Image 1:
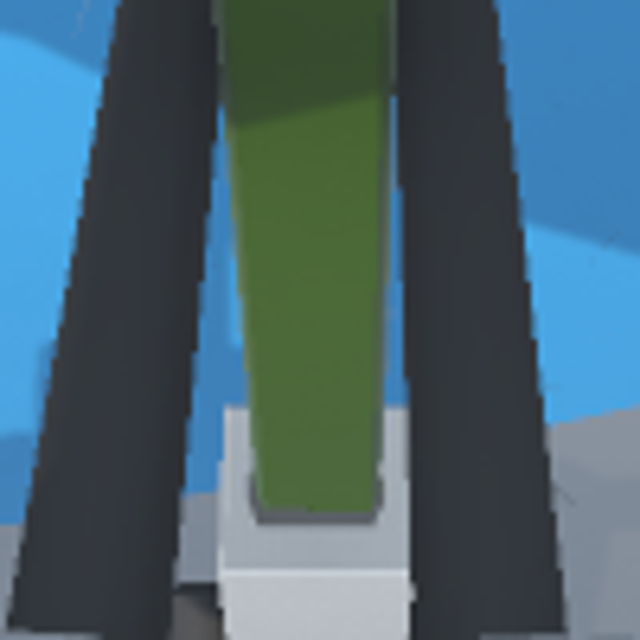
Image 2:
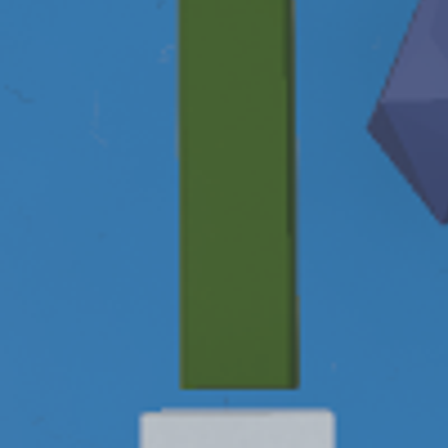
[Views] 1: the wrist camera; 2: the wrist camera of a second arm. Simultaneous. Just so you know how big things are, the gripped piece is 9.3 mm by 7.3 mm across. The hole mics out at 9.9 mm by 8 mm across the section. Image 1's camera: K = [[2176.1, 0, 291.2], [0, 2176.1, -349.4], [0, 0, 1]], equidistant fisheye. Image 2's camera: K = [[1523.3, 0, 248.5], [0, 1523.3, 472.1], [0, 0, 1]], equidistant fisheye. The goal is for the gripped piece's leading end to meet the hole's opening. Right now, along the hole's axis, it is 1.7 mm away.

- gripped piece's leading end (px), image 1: [317, 477]
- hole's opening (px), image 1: [316, 488]
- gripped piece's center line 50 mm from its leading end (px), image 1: [308, 101]
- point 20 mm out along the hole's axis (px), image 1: [314, 367]
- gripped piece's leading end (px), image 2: [240, 388]
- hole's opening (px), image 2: [238, 411]
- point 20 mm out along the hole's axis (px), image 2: [236, 154]
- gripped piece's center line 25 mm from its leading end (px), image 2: [236, 71]
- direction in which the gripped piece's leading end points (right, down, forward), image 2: [0.01, 1.00, 0.03]
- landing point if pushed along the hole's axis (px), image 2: [240, 411]
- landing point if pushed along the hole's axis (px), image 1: [318, 487]
